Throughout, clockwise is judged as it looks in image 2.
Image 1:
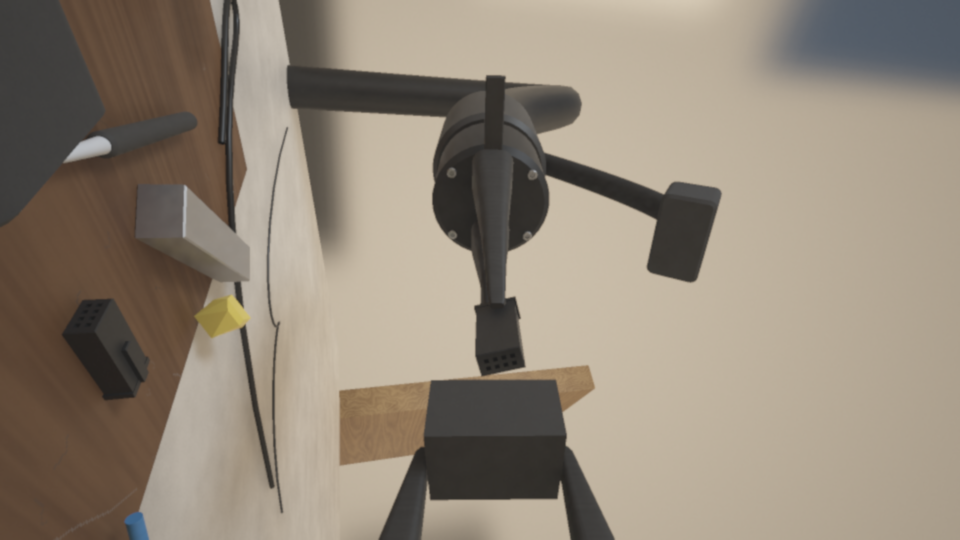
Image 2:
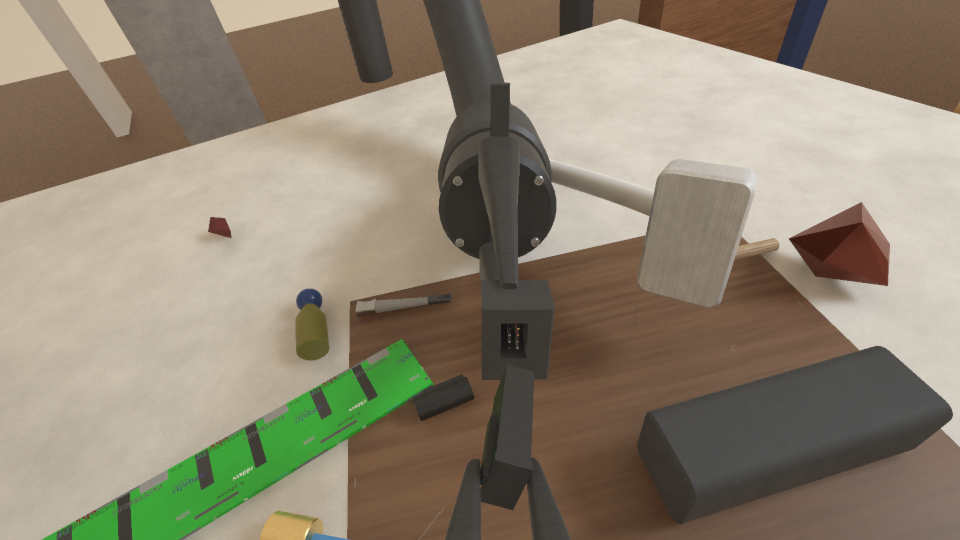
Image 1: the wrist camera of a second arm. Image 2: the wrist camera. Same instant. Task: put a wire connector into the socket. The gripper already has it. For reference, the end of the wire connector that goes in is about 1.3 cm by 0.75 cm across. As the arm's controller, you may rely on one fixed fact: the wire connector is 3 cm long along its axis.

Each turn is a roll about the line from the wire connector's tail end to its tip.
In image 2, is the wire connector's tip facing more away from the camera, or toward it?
Away
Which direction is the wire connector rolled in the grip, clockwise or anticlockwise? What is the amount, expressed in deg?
16° clockwise
